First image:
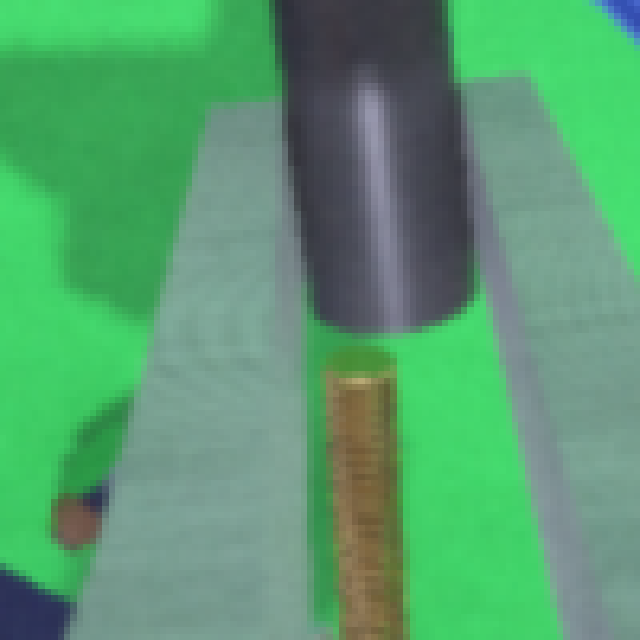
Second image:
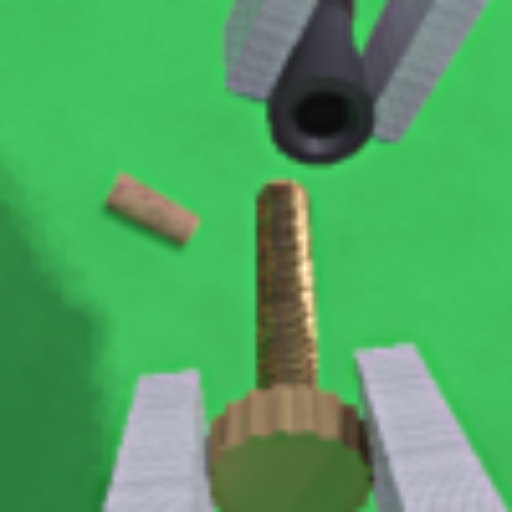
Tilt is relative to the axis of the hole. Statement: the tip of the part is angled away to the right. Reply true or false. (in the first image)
true

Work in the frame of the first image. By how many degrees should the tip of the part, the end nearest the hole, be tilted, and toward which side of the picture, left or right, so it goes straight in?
4° to the left

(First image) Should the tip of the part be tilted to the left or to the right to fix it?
The tip should be tilted to the left.

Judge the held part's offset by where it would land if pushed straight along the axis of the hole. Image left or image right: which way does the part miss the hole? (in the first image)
Image left

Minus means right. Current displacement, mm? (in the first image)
3 mm

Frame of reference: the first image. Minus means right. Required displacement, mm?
-3 mm

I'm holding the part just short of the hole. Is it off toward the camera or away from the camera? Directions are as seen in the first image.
It's off away from the camera.

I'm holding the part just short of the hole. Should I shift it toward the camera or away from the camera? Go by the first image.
I should shift it toward the camera.
